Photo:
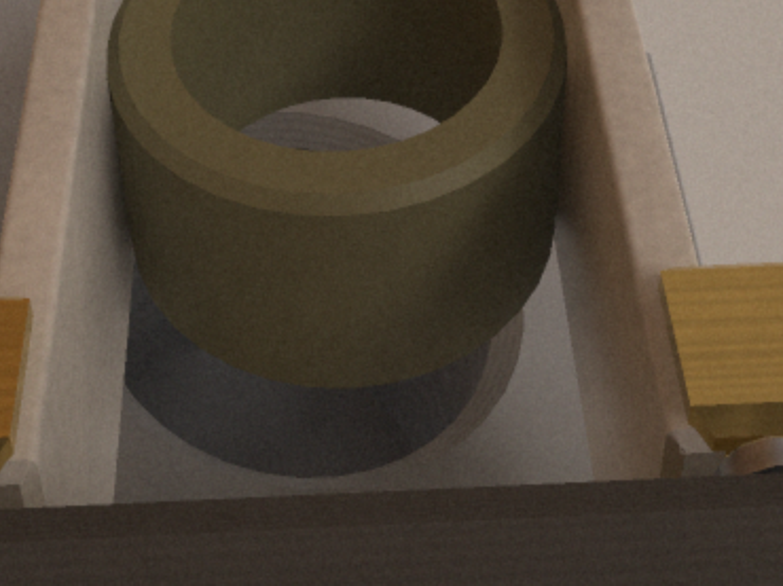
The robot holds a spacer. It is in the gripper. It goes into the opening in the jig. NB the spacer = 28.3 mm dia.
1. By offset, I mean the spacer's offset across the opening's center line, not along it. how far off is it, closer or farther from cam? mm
closer, 3.2 mm
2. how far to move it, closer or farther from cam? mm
farther, 3.2 mm
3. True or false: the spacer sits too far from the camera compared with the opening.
False
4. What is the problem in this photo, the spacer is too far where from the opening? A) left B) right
B
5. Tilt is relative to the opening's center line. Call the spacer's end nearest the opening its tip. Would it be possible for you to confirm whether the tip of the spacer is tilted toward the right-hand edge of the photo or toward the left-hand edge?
It is tilted toward the right-hand edge.
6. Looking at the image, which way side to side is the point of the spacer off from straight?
Right
